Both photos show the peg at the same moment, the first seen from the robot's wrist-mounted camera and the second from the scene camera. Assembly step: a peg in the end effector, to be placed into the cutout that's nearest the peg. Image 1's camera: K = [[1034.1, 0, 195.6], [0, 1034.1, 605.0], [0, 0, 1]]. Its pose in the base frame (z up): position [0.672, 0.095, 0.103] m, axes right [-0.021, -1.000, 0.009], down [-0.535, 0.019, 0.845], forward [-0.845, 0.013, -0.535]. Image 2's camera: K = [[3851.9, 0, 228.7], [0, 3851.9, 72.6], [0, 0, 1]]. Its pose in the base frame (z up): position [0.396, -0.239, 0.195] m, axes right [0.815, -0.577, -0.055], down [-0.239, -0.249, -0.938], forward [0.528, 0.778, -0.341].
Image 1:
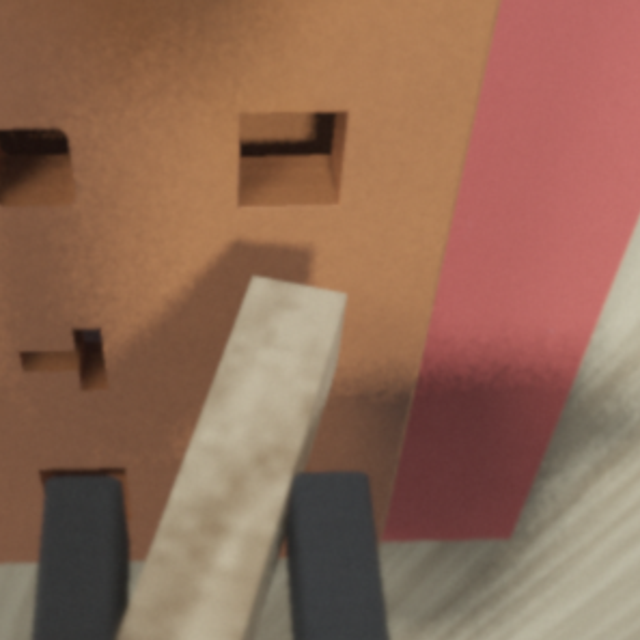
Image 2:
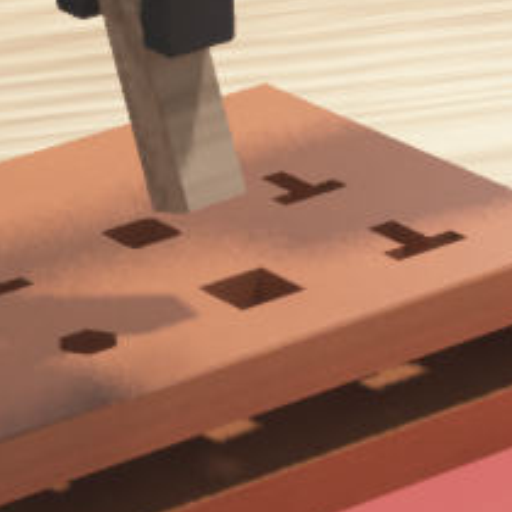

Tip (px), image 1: (296, 320)
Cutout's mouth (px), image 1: (291, 162)
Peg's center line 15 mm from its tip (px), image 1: (249, 460)
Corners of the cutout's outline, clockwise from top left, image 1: (239, 114), (348, 112), (338, 206), (238, 208)
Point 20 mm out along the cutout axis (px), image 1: (307, 331)
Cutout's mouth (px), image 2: (251, 288)
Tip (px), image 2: (200, 202)
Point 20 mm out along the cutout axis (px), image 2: (241, 120)
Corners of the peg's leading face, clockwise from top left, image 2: (153, 212), (210, 192), (246, 192), (189, 212)
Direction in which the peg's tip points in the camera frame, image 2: [0.25, 0.96, 0.12]
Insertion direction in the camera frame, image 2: [0.05, 0.94, 0.34]
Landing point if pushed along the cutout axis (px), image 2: (206, 303)
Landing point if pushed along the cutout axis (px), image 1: (288, 225)

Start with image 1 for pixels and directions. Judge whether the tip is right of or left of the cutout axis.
Left

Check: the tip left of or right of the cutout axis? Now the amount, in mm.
0.7 mm left

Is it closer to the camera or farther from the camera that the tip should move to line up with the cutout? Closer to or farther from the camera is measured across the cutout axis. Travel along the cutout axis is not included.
Closer

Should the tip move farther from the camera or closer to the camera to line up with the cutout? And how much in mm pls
6.2 mm closer

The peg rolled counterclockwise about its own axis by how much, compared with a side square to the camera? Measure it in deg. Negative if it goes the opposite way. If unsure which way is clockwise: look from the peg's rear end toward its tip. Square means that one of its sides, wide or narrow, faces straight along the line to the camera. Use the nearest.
10

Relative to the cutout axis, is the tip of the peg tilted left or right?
Right

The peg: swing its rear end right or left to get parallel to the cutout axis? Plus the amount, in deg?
17° right

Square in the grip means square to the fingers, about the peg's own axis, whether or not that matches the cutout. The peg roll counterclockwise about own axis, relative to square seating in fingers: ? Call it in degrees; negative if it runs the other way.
0

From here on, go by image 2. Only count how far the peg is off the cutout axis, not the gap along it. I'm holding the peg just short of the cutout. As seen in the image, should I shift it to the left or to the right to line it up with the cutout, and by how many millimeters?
To the right, 5.1 mm

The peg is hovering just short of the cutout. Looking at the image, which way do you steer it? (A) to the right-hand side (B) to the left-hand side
A

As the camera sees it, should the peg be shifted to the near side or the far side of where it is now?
the far side

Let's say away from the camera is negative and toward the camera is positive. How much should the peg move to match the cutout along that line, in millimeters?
-3.6 mm
